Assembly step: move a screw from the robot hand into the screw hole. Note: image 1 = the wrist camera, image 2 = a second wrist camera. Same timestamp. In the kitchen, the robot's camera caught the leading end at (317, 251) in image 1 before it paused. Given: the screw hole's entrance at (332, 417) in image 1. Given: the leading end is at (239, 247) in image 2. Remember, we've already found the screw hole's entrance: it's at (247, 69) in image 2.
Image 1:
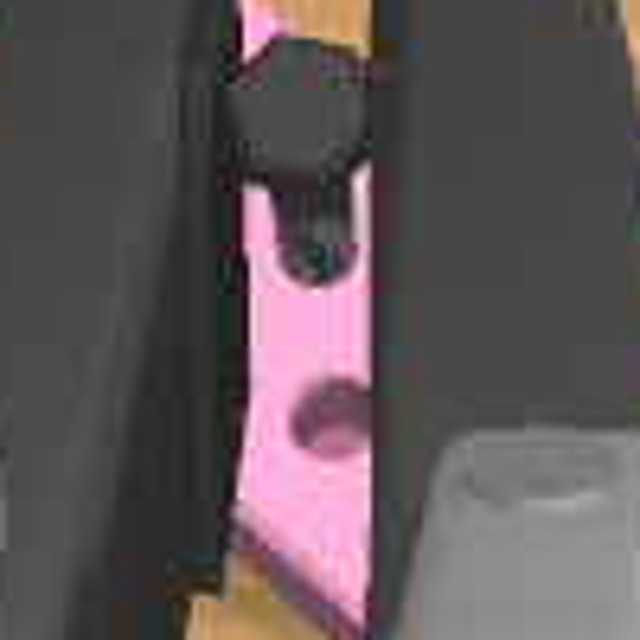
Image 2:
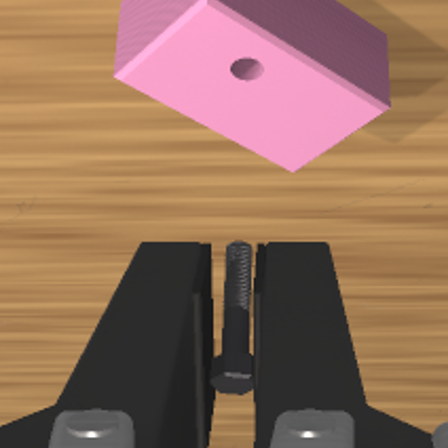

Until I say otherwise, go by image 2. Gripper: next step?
It's lined up and straight, so slide it straight in.
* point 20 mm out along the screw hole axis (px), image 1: (319, 327)
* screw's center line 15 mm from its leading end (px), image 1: (307, 157)
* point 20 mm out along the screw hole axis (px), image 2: (244, 170)
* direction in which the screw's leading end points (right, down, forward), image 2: [0.01, -0.88, 0.48]
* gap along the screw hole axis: 34.0 mm
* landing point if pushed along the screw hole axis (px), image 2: (244, 69)
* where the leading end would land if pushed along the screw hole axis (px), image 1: (340, 417)
